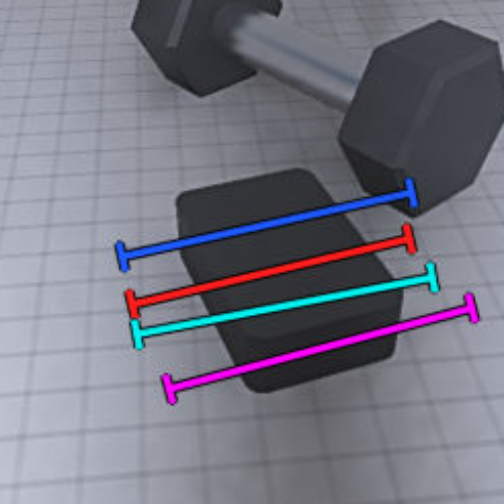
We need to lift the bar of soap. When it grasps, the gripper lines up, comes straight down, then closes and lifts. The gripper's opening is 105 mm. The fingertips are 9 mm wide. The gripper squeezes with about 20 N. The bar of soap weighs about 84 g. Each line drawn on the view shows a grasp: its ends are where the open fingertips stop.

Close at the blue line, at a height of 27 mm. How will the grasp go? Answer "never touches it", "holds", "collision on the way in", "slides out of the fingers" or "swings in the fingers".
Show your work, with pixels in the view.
Open fingertips: (122, 256) and (411, 192)
Way in: clear.
Between the pads: nothing. They close 3 mm short of it.
Answer: never touches it
